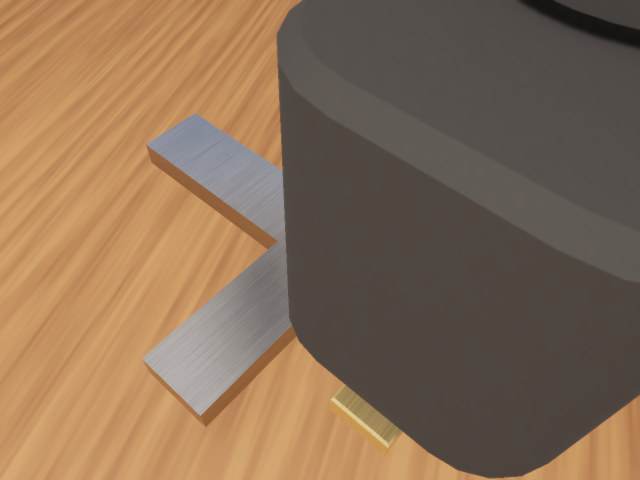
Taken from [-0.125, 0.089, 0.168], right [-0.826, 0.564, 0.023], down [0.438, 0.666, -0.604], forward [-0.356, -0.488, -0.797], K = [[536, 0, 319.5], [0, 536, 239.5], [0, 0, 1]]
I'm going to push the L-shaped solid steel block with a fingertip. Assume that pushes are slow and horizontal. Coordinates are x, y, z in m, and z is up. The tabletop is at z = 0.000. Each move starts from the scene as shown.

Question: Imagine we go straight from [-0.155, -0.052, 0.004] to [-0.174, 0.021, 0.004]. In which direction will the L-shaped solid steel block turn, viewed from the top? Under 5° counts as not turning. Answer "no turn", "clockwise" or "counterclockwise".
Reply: counterclockwise

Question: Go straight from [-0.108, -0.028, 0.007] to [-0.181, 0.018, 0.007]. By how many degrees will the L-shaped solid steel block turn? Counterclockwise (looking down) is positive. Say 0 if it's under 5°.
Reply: 41

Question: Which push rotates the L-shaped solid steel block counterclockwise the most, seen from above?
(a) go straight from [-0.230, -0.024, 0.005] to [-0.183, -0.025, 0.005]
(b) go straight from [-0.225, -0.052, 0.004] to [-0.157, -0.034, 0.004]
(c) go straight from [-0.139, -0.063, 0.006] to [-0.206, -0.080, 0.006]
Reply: (b)

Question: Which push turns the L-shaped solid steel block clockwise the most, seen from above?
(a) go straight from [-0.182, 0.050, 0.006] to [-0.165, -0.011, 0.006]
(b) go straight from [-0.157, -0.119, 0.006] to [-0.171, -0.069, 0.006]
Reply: (a)

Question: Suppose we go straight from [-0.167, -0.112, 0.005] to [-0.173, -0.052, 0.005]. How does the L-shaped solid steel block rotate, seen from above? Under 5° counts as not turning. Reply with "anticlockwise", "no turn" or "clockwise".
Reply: no turn

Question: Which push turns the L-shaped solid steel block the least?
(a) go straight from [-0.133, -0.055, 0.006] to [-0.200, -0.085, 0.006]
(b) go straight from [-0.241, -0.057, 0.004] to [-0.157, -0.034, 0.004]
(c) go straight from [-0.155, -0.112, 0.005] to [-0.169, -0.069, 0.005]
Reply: (c)
